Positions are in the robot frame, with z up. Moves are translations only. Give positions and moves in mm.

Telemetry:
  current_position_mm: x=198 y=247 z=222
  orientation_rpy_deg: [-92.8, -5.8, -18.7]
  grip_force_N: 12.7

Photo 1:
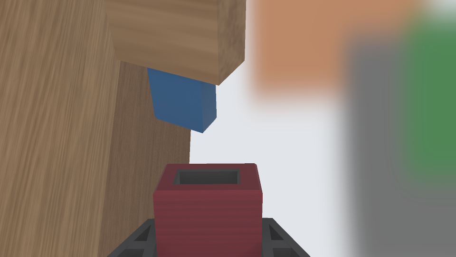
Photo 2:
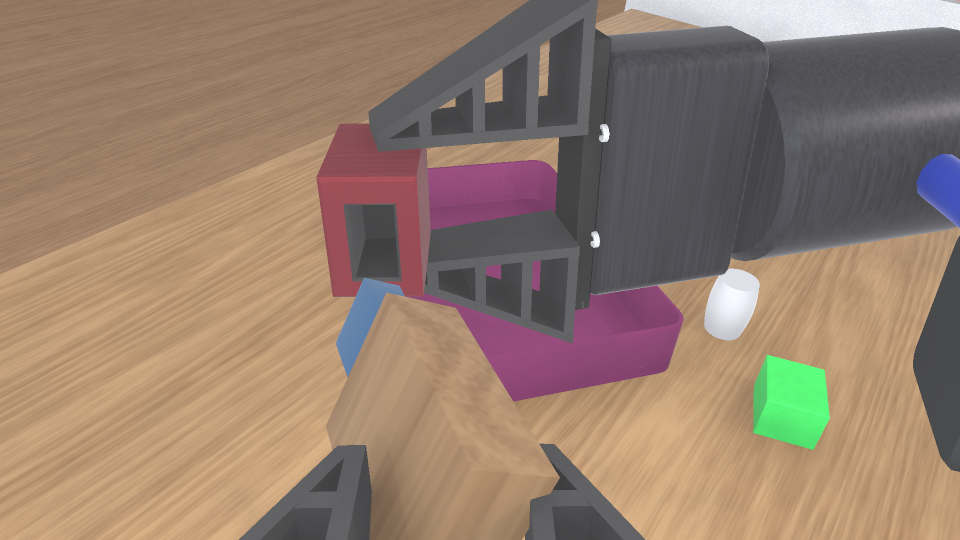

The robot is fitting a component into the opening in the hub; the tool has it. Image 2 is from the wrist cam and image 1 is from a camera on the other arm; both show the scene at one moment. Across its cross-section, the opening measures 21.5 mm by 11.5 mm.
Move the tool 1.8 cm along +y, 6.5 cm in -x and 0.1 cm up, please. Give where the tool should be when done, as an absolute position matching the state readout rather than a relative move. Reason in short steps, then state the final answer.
Now at x=198 y=247 z=222
Move by x=-65 y=18 z=1
x: 198 - 65 = 133
y: 247 + 18 = 265
z: 222 + 1 = 223
Final answer: x=133 y=265 z=223
